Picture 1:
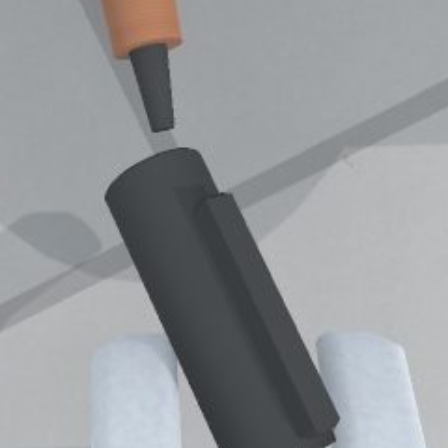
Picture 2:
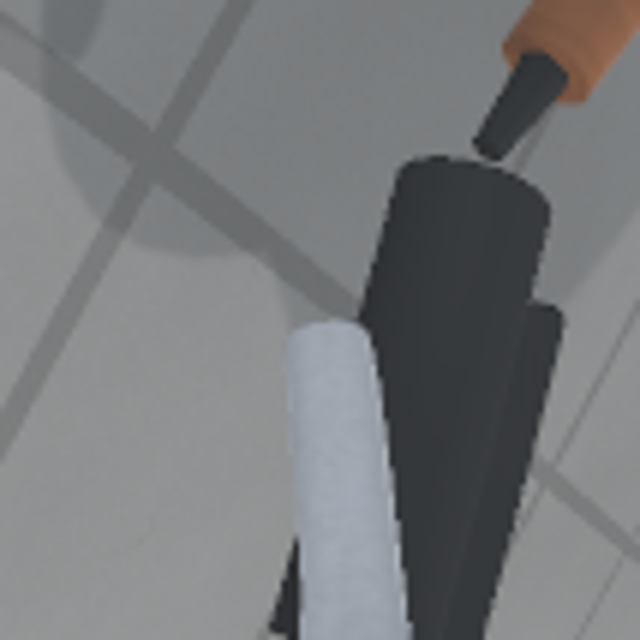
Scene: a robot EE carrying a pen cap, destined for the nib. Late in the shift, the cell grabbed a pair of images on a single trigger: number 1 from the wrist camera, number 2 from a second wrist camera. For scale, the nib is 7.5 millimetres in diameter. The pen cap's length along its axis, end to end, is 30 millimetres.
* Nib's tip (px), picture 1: (163, 129)
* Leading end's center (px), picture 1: (151, 175)
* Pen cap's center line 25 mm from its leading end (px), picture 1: (264, 415)
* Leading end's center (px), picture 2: (475, 189)
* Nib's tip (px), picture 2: (487, 150)
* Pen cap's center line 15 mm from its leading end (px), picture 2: (415, 416)
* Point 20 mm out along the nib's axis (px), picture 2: (315, 388)
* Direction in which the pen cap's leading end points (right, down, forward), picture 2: [0.28, -0.95, 0.11]
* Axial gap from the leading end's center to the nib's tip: 4.2 mm
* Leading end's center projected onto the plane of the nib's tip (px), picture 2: (509, 141)
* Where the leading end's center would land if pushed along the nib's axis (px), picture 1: (142, 130)

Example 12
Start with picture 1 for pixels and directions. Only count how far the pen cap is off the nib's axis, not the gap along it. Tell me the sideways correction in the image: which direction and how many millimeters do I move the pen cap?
Right, 1.9 mm

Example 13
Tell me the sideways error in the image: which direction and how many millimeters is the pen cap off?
Left, 1.9 mm

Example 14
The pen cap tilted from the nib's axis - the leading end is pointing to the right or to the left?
Left

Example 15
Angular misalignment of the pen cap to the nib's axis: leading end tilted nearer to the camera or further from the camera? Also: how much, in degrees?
Further, 15°

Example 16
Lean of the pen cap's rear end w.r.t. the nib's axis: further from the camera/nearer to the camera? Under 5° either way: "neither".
Nearer

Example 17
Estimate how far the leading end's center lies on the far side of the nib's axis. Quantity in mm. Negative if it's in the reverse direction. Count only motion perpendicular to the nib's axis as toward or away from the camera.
-2.3

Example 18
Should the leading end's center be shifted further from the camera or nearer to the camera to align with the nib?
Further
